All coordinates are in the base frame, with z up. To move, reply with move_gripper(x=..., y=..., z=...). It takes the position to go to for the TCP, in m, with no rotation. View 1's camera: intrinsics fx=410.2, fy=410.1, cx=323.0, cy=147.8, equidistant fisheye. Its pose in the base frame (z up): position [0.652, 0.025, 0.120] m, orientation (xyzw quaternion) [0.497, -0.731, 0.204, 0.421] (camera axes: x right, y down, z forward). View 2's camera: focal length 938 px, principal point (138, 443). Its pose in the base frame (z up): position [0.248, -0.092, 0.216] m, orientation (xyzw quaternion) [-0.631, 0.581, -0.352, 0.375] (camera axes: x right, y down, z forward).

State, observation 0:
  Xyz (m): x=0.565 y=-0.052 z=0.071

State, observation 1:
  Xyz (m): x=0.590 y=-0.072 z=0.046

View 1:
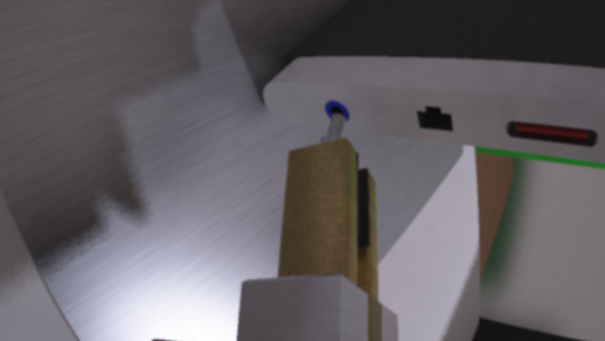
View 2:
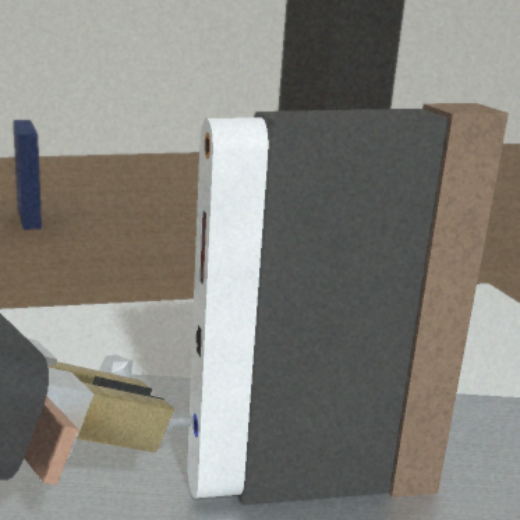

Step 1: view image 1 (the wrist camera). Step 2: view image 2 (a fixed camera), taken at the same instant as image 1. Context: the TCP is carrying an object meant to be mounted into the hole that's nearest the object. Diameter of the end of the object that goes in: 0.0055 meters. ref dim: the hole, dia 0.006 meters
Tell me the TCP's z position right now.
0.046
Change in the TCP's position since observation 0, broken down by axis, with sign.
x=0.025 y=-0.020 z=-0.025
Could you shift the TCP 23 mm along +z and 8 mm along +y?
move_gripper(x=0.590, y=-0.064, z=0.069)
